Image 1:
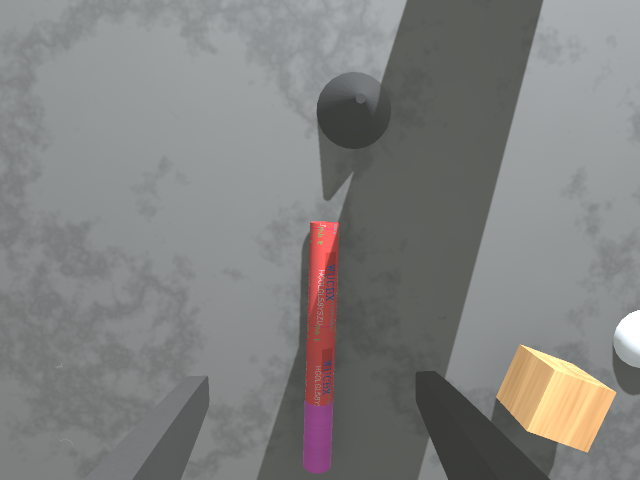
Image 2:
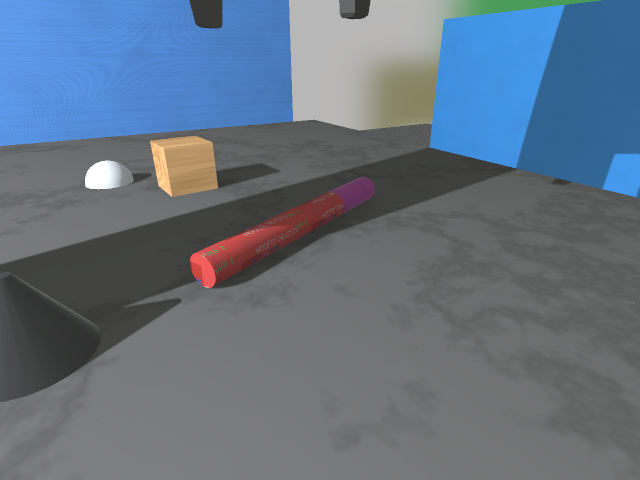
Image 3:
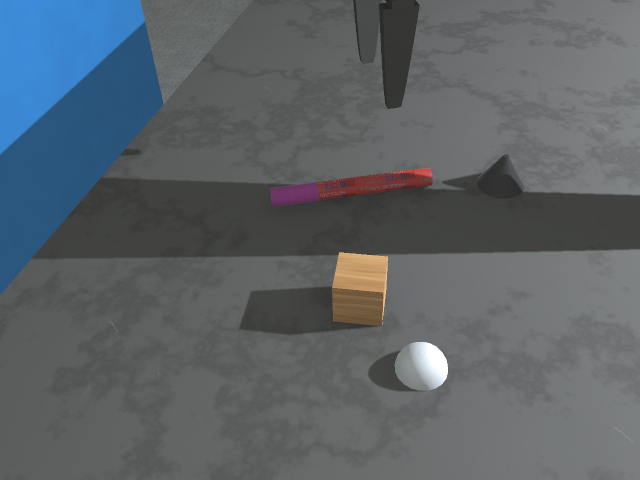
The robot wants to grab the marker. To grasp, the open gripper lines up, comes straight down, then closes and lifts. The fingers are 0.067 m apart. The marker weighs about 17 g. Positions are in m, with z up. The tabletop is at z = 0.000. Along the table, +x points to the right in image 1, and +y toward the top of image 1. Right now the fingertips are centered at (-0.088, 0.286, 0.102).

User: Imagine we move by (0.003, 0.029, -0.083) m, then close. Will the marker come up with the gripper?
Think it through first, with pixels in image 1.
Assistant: Open fingertips: (251, 259) and (381, 257)
Their height above the table: 0.019 m
Way in: clear.
Between the pads: nothing. They close 0.003 m short of it.
Answer: No

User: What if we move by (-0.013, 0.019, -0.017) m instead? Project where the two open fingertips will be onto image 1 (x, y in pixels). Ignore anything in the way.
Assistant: (183, 315) and (370, 312)
